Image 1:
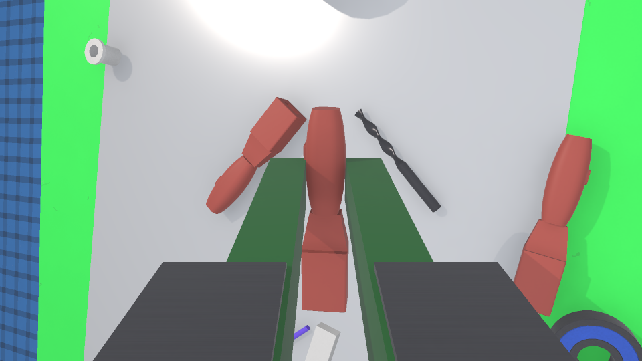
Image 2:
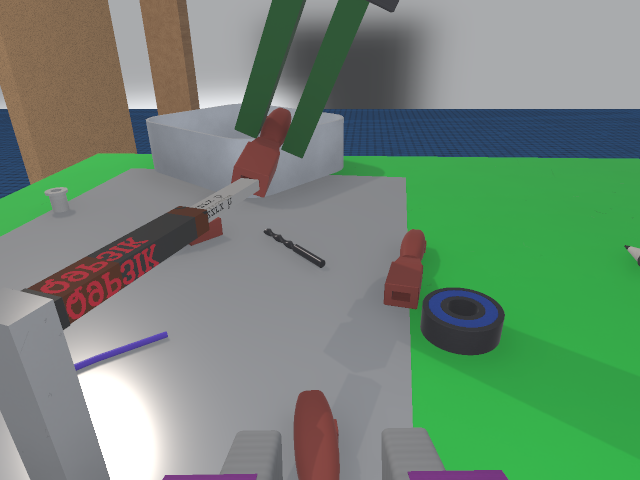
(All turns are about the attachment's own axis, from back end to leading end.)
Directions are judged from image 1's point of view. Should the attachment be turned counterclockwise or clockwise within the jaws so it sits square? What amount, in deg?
Counterclockwise, 6°
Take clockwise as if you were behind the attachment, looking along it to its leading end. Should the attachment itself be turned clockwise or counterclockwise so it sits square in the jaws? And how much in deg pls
Counterclockwise, 6°
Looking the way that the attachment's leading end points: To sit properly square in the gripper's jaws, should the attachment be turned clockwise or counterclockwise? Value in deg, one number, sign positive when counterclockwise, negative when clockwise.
6
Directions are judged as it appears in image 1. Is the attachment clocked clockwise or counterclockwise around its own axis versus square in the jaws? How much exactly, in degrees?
Clockwise, 6°
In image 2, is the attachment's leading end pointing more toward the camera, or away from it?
Toward
